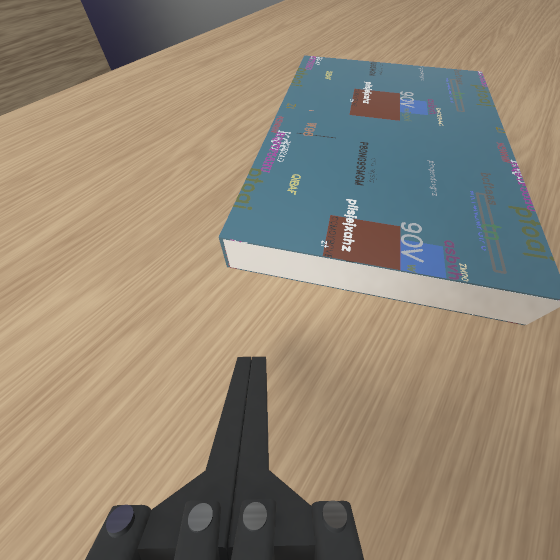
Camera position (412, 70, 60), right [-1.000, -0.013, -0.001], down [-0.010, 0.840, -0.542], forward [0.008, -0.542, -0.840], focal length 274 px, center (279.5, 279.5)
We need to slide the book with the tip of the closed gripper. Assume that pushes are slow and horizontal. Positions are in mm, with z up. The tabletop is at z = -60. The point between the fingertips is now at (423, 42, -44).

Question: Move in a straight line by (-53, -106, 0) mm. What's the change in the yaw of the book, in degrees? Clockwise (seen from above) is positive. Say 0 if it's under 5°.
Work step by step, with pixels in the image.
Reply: The push goes from (252, 368) to (355, 184).
In the image, it goes mostly up.
The center of mass is at (380, 149). Projected to the push's height, it's at (382, 144).
The push's line passes through the center of mass.
Pushing up, through the center of mass, slides it with almost no turn.
Answer: 0

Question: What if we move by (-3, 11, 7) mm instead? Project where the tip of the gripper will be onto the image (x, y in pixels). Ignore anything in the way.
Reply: (257, 396)

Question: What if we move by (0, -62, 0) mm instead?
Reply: (260, 241)

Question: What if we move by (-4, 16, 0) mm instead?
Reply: (260, 415)

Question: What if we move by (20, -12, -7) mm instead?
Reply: (207, 343)
